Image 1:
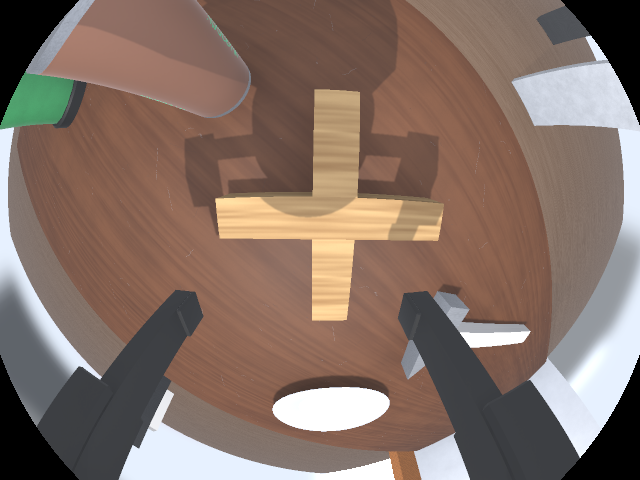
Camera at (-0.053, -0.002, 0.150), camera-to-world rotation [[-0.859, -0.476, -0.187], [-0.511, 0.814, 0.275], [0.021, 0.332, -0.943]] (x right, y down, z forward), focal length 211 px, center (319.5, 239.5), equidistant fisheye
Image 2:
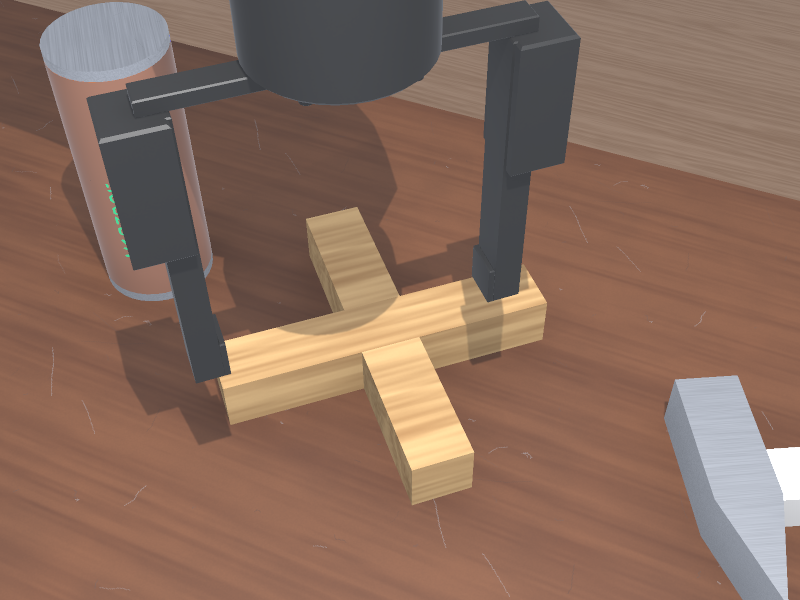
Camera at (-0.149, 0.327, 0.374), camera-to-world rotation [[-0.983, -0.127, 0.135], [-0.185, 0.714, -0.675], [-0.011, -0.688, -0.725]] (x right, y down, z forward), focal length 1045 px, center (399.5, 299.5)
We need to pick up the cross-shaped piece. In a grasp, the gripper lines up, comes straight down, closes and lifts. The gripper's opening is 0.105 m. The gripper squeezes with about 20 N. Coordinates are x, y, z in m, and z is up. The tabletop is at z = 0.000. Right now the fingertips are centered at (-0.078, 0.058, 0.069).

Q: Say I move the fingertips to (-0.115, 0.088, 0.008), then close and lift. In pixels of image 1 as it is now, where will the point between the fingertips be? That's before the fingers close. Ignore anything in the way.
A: (324, 307)

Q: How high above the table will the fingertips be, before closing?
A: 0.008 m

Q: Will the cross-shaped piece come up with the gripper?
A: Yes
